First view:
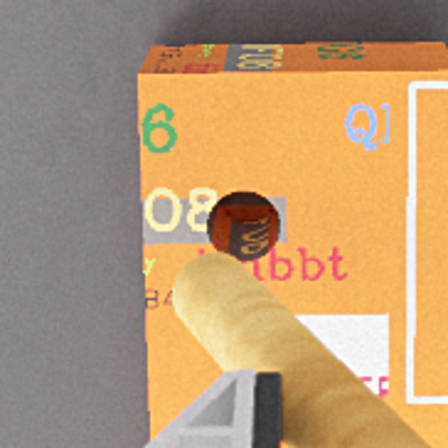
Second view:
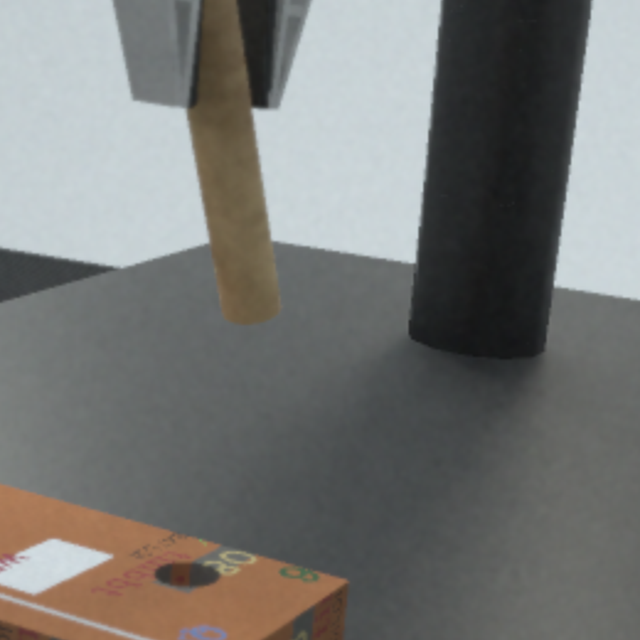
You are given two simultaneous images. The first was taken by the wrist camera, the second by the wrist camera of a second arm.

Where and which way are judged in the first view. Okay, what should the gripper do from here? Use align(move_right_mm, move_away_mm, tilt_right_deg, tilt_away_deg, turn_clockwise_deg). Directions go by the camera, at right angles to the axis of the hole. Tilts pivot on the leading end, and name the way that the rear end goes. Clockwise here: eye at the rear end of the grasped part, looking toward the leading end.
align(3.1, 6.6, -21, 2, 0)
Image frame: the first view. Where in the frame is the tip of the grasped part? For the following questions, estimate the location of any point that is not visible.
[211, 291]
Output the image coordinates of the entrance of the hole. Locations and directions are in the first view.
[243, 226]
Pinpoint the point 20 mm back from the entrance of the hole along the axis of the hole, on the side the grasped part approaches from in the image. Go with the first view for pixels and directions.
[239, 273]
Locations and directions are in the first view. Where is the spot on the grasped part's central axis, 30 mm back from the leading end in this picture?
[314, 402]
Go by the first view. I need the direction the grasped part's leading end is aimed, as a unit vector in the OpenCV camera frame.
[-0.36, -0.23, 0.90]
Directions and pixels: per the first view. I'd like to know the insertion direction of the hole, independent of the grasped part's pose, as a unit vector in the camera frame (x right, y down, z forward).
[0.00, -0.23, 0.97]
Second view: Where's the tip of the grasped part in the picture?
[251, 309]
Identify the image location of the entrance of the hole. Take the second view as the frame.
[187, 574]
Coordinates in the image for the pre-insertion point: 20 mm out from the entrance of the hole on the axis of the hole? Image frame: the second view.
[194, 458]
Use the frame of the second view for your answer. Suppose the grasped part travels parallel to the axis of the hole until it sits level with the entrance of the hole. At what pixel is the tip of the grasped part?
[231, 580]
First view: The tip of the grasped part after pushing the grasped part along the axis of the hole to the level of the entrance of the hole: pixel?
[227, 179]
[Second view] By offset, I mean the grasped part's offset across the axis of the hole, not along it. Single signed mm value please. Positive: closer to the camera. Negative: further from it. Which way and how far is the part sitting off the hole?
1.7
